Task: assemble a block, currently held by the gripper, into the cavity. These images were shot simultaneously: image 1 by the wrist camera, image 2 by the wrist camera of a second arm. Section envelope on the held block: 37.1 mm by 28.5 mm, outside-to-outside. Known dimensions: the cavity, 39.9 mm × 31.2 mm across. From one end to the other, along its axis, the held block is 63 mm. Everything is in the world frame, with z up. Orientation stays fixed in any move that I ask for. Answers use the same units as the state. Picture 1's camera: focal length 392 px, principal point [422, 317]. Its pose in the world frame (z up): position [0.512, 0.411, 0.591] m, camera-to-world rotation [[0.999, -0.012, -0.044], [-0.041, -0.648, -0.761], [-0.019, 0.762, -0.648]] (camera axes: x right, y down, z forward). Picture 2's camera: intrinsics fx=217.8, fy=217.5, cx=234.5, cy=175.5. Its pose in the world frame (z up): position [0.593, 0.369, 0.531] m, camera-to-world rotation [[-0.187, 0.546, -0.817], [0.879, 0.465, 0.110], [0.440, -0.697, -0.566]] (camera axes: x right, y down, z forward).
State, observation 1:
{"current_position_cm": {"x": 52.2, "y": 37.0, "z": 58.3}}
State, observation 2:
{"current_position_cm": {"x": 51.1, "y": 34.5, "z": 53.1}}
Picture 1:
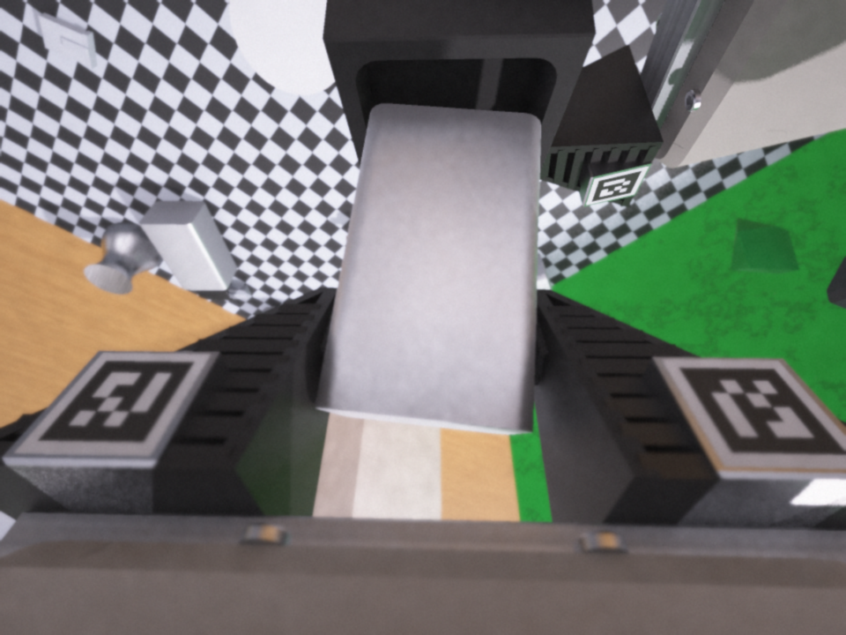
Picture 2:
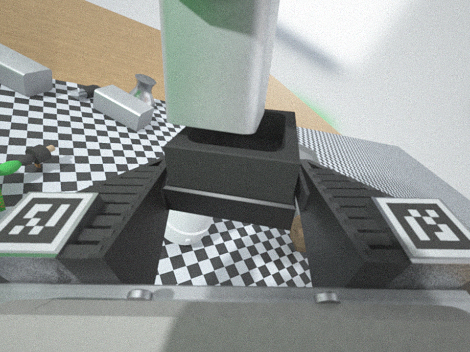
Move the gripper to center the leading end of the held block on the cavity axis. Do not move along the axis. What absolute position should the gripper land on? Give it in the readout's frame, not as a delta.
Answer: {"x": 51.1, "y": 35.2, "z": 53.4}
